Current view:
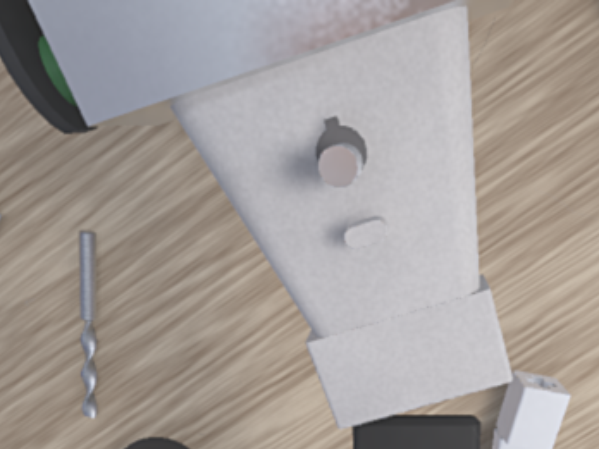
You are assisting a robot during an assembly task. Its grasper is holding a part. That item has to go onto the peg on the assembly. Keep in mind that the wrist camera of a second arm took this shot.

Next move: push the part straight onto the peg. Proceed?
No. Swing the part's tail end 16° right and 6° away from the camera, pivoting on its leading end. Shift the part 1.3 mm left and 2.0 mm away from the camera. Then guide it straight on.
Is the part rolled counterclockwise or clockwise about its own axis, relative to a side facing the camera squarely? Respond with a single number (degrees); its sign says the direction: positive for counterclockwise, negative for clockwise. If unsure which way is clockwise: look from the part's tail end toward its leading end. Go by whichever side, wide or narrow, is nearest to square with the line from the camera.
-5
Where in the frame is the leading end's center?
[423, 393]
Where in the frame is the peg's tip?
[416, 416]
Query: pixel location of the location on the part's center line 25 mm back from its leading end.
[378, 249]
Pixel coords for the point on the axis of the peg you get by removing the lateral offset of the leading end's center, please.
[416, 390]
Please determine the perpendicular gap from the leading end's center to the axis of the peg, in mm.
2.3
